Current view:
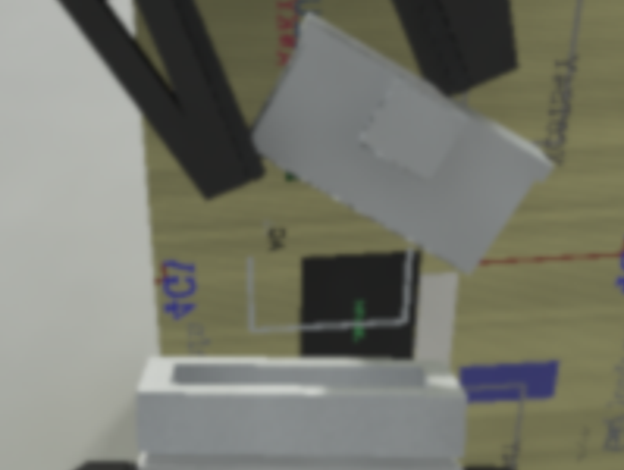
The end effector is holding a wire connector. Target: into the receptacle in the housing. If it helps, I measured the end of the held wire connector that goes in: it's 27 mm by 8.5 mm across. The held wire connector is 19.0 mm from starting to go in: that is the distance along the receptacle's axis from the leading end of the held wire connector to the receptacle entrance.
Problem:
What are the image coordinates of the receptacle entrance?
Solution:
x=298, y=375
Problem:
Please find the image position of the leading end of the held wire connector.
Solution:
x=356, y=202
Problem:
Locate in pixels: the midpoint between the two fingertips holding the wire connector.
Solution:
x=354, y=136
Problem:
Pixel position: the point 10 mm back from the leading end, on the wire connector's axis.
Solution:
x=407, y=121
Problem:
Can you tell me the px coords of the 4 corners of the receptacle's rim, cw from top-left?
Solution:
x=174, y=363, x=420, y=366, x=432, y=387, x=168, y=384
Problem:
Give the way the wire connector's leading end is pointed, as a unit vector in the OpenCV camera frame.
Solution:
[-0.49, 0.81, 0.31]
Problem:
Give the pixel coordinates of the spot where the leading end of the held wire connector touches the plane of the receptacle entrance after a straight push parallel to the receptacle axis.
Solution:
x=351, y=375
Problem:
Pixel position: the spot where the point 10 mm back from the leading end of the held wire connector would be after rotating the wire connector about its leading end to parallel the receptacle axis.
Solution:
x=359, y=107
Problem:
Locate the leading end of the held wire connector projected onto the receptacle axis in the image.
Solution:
x=302, y=201
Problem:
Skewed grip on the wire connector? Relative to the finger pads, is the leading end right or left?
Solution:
Left
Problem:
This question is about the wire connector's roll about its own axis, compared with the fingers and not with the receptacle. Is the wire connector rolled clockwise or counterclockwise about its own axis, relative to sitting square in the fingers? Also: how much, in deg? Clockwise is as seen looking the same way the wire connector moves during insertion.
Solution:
10° clockwise
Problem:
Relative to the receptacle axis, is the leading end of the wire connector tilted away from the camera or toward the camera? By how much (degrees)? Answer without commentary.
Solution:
8° away
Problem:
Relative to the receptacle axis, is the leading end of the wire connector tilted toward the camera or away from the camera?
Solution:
Away
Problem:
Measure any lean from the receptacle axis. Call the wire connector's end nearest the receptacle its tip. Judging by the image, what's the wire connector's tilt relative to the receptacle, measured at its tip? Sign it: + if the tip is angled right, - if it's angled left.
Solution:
-30°
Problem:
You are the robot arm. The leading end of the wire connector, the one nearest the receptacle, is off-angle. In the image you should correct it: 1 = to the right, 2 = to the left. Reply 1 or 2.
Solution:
1
